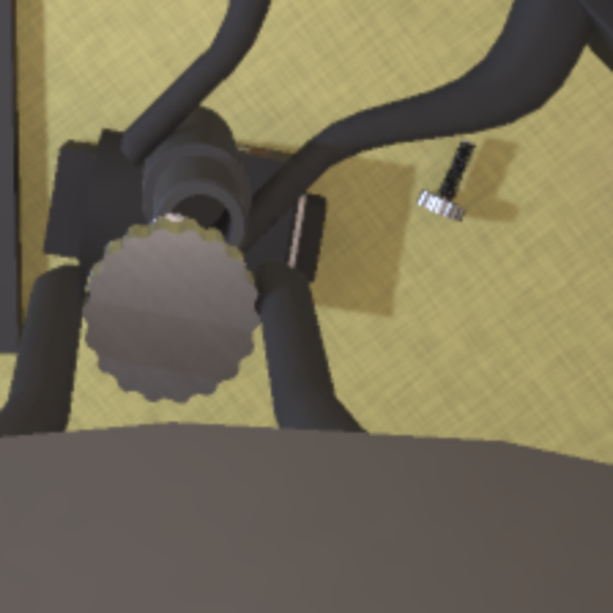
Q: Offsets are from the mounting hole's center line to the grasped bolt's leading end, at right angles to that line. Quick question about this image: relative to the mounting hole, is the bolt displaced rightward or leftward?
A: It's displaced leftward.
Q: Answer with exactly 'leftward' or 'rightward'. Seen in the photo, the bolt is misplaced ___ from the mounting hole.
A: leftward
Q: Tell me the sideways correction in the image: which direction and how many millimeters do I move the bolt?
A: Right, 3.3 mm
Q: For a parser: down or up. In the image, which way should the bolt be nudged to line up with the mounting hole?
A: down
